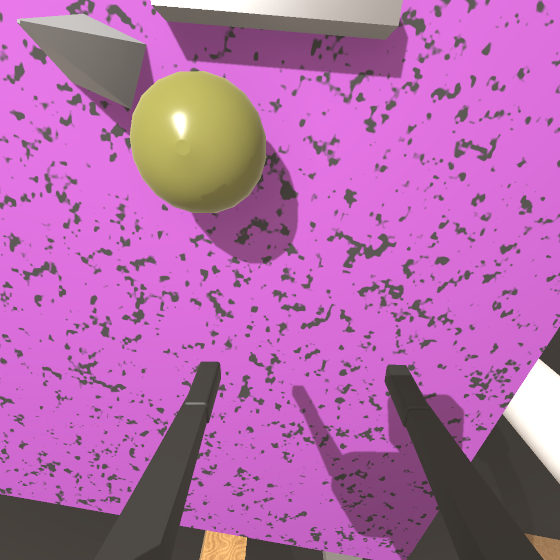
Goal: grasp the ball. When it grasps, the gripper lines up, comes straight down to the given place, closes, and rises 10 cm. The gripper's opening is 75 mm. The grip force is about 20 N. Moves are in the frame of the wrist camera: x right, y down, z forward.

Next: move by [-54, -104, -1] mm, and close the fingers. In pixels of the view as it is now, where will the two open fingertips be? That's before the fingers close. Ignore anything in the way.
[100, 142] and [265, 144]

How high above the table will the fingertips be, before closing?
62 mm

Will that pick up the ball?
No
